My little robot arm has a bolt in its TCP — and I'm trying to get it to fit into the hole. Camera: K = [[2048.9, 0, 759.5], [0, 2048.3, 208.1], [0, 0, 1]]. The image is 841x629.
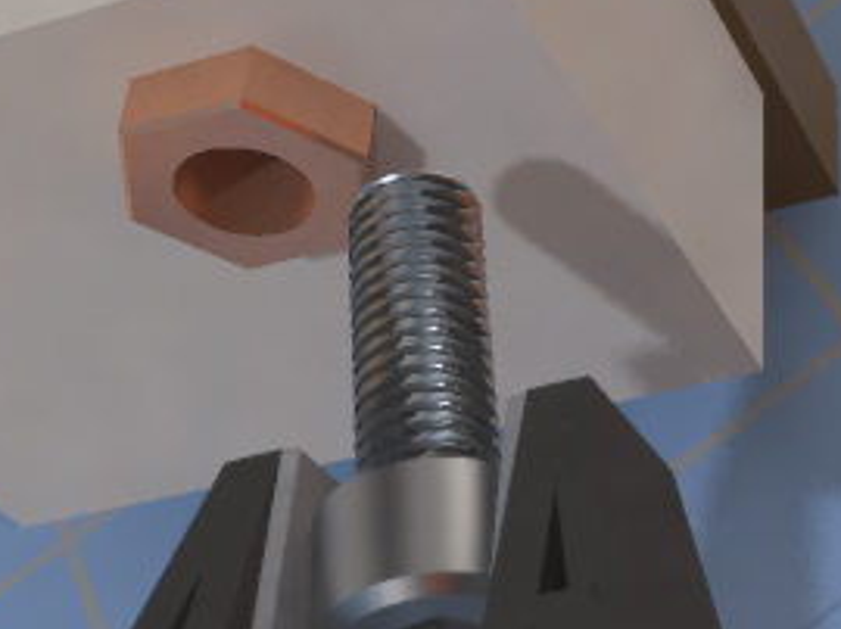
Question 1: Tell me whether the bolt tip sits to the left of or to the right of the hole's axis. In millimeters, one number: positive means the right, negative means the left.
10
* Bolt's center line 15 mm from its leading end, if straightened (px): (386, 426)
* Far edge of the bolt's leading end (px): (406, 253)
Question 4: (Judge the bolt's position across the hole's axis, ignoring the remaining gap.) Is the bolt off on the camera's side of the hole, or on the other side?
the camera's side
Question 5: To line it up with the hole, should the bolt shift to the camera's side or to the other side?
the other side
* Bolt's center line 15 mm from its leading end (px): (426, 415)
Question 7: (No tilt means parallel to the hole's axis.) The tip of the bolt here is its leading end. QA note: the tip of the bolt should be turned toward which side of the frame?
Right
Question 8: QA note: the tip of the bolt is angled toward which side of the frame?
Left
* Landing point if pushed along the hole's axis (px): (422, 148)
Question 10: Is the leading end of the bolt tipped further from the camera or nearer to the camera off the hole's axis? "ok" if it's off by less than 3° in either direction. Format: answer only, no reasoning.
Further
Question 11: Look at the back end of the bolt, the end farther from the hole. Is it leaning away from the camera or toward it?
Toward it
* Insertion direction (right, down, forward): [0.00, -0.78, 0.62]
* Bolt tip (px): (414, 210)
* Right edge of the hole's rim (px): (316, 204)
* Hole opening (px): (244, 192)
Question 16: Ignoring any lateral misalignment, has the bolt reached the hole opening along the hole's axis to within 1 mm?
No
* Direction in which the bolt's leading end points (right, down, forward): [-0.15, -0.74, 0.65]
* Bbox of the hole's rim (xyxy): [172, 147, 315, 236]
